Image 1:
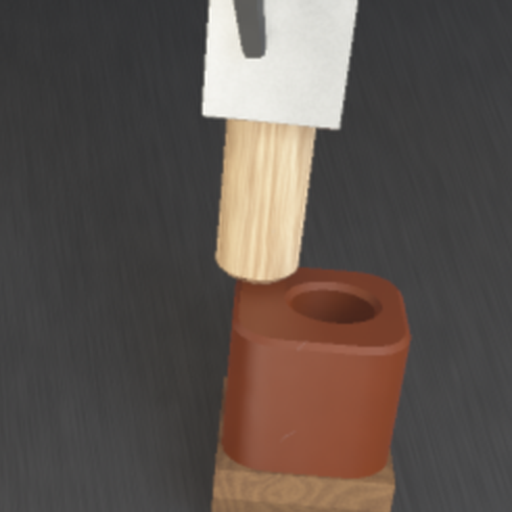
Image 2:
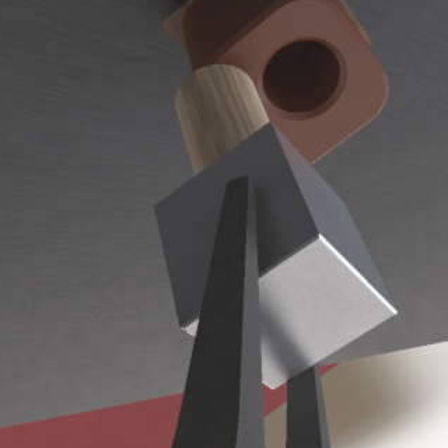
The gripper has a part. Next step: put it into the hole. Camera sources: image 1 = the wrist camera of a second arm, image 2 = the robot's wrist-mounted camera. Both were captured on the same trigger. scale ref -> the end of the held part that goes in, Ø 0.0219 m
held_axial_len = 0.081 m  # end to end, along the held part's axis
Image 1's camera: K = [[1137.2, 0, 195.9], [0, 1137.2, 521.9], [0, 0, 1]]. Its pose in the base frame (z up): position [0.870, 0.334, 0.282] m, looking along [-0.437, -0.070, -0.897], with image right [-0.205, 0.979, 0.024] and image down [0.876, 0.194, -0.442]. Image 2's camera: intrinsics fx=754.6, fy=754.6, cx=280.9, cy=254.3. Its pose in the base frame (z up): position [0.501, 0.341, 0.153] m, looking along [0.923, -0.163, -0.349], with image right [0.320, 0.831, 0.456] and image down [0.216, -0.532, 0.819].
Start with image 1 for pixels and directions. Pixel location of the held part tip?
(256, 267)
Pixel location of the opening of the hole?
(333, 301)
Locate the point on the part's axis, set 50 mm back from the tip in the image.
(276, 78)
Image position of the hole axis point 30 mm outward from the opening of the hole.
(349, 188)
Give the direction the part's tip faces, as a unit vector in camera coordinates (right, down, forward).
[-0.06, 0.76, 0.64]
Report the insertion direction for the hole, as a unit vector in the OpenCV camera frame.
[-0.06, 0.81, 0.58]
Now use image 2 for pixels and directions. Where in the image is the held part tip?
(214, 96)
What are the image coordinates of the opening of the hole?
(302, 80)
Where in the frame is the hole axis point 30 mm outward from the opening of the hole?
(330, 139)
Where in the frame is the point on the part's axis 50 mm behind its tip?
(257, 217)
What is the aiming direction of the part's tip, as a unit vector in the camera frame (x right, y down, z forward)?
[-0.25, -0.69, 0.68]
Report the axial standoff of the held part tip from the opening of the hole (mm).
1.9 mm
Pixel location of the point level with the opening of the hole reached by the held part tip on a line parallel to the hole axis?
(213, 93)
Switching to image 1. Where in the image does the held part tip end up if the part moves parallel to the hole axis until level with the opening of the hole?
(255, 273)
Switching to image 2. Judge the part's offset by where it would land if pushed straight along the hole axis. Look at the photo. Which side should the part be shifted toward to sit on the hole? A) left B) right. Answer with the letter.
B
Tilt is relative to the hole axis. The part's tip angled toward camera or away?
toward
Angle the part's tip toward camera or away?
away
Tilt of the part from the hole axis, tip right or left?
left
